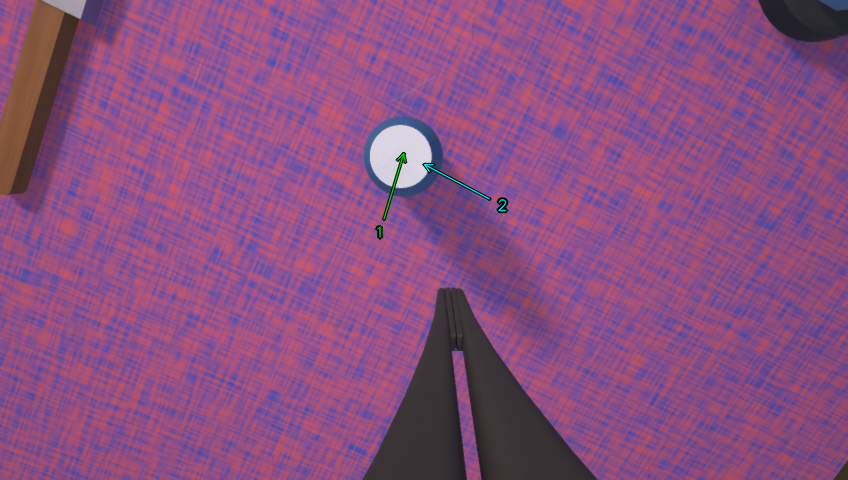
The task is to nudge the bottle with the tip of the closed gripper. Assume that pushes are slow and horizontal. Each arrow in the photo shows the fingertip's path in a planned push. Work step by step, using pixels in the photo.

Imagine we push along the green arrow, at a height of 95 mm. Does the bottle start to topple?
Center of mass: (405, 157)
Path: (383, 219) to (403, 153)
The push is 95 mm up, and the edge of the base is 21 mm past the center of mass.
Tipping takes table friction over about 0.2, and most tables have more.
Answer: Yes
